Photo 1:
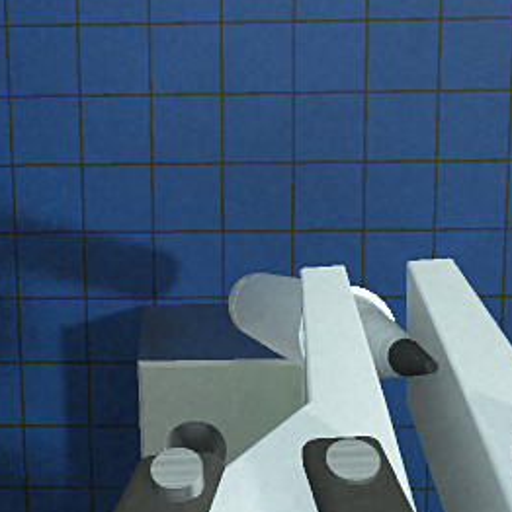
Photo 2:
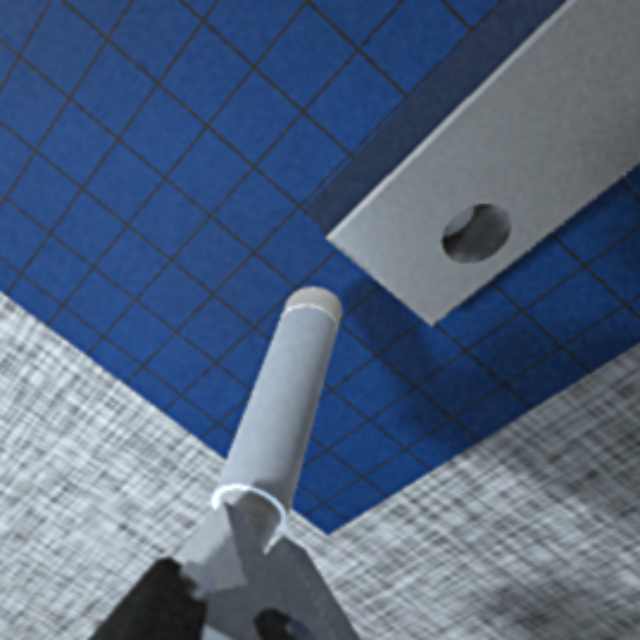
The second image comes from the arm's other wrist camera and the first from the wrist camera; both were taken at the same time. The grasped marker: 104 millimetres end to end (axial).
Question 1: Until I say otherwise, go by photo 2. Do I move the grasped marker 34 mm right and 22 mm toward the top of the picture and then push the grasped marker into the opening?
Not yet. Swing the grasped marker's tail end 15° right and 12° toward the top of the picture, pivoting on its leading end. Then make that move, and guide it straight in.
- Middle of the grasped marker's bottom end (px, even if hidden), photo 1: (258, 304)
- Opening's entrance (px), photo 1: (195, 449)
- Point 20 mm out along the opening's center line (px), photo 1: (197, 502)
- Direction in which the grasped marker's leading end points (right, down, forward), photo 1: [-0.05, 0.19, 0.98]
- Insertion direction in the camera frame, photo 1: [0.04, -0.14, 0.99]
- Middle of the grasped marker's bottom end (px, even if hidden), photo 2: (313, 308)
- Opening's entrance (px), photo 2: (476, 234)
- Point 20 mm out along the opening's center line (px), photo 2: (511, 260)
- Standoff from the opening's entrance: 2 mm
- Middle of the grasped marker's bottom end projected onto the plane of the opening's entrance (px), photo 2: (312, 305)
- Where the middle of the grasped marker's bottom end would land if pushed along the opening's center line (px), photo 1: (257, 300)

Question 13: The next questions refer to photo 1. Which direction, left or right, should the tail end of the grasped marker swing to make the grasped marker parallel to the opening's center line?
Left

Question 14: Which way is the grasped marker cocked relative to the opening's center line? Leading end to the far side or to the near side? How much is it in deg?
18° to the far side

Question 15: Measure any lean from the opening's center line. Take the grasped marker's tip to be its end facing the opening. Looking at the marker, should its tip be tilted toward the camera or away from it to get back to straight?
toward

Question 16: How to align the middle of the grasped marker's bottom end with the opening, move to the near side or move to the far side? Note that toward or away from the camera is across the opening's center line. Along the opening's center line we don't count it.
Far side

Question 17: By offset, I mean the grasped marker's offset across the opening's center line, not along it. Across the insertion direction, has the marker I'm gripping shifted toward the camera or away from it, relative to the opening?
It has shifted toward the camera.
